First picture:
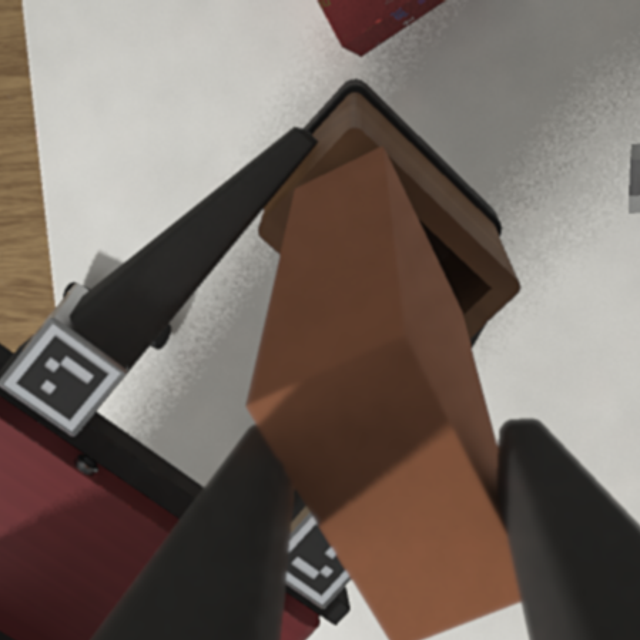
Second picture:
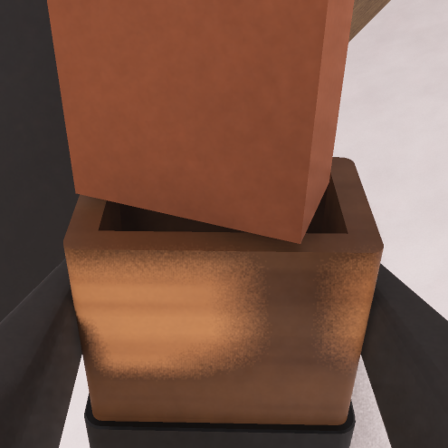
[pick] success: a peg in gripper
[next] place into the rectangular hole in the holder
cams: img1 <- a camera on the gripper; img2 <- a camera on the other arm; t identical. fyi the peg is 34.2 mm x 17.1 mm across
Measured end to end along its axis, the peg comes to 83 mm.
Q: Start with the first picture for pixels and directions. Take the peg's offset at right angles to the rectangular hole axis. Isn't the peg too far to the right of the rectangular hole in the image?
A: No
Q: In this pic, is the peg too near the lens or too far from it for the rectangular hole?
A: Too near
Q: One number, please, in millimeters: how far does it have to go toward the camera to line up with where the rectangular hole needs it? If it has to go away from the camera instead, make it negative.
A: -2 mm
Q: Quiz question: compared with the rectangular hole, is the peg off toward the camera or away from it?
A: Toward it
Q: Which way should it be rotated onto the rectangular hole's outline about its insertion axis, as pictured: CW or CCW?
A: CCW
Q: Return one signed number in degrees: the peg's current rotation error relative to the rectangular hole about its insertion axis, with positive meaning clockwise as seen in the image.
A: 21
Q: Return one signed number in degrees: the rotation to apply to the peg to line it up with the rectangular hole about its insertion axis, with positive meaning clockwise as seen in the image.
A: -21
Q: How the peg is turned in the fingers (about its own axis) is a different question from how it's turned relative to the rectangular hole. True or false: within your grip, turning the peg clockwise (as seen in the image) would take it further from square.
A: False
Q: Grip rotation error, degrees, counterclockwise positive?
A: +25°
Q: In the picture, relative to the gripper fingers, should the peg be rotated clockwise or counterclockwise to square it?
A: It should be rotated clockwise.
